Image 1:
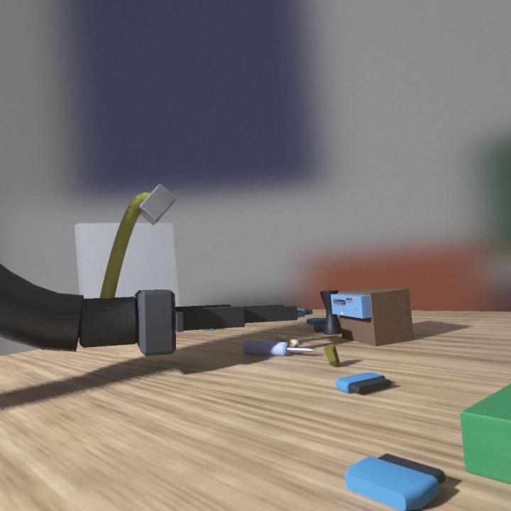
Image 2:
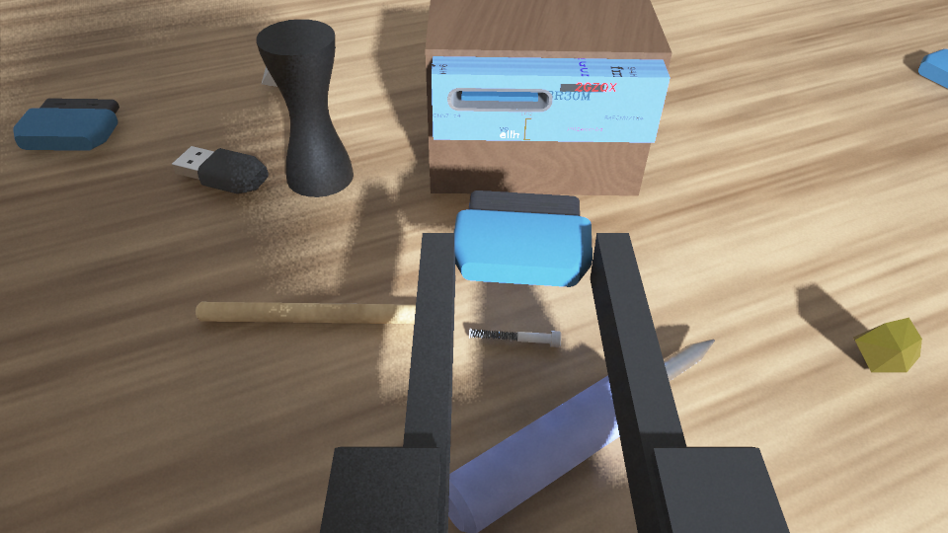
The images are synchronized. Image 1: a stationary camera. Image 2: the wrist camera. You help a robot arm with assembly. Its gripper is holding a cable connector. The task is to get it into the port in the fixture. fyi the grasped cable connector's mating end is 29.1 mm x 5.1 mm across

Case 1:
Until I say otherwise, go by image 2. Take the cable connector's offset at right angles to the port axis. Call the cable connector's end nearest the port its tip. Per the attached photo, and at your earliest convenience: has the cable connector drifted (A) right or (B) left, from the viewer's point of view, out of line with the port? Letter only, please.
A
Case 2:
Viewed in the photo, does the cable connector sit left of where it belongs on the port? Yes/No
No
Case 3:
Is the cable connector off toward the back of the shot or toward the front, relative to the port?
Toward the back
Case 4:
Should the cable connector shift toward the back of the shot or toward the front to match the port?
Toward the front
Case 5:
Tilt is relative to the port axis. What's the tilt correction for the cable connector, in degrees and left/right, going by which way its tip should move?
5.2° left
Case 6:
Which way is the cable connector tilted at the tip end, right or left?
Right
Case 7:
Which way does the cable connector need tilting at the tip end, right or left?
Left
